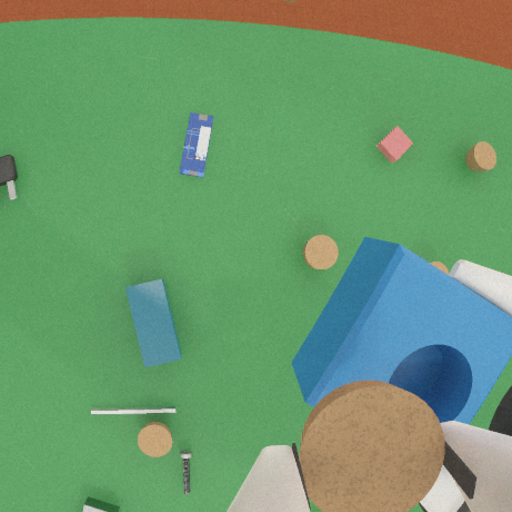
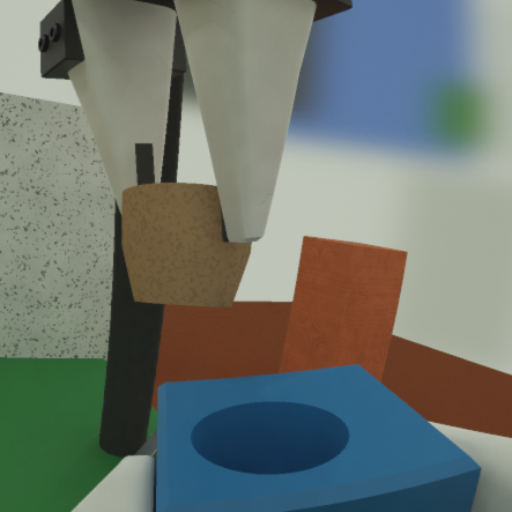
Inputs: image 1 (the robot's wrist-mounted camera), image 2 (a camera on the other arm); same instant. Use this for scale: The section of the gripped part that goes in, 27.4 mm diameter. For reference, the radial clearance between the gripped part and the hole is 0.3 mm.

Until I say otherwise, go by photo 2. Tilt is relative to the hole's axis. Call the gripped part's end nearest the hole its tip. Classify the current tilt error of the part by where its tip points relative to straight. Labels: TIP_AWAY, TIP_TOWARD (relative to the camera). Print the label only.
TIP_TOWARD
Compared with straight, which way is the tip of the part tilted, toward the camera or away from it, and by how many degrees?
Toward the camera, 11°
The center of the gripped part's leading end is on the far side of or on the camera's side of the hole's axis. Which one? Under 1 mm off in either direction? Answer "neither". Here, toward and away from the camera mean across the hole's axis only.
far side
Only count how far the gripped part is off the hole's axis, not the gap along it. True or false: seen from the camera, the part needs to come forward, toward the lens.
True
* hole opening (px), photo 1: (430, 390)
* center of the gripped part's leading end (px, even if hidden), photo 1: (356, 427)
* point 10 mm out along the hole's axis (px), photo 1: (444, 403)
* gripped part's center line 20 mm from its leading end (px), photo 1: (371, 454)
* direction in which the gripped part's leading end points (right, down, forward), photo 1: [0.13, 0.12, 0.98]
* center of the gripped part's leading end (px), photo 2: (182, 304)
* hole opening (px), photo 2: (270, 432)
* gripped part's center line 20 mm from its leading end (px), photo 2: (188, 210)
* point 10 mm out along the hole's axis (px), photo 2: (271, 380)
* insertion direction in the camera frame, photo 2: [0.06, 1.00, 0.05]
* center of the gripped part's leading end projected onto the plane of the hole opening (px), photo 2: (186, 389)
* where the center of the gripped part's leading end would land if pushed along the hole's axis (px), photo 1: (339, 396)
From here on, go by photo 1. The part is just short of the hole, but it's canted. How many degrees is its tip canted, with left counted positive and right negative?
-5°
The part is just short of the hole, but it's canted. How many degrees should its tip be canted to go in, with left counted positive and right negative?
+5°
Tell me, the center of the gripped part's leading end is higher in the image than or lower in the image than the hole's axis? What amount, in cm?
0.0 cm
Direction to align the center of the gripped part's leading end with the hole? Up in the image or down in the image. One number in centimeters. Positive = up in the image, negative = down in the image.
0.0
